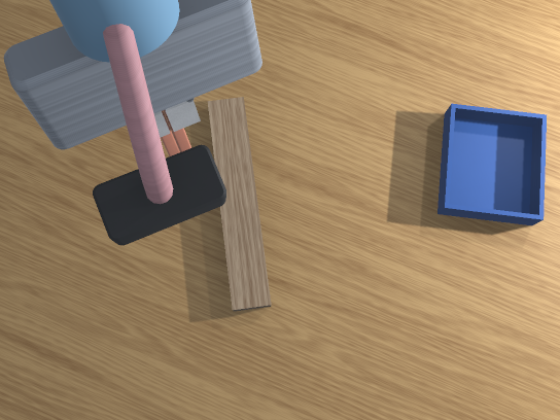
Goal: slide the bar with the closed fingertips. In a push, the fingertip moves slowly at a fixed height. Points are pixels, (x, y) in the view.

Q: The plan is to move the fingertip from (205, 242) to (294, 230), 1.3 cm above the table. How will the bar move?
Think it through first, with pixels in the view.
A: In the view, it goes mostly right.
The center of mass is at (238, 201).
The push's line passes below the center of mass.
Pushing right, below the center of mass, turns it counterclockwise.
Answer: It slides, and turns counterclockwise by about 40° (seen from above).
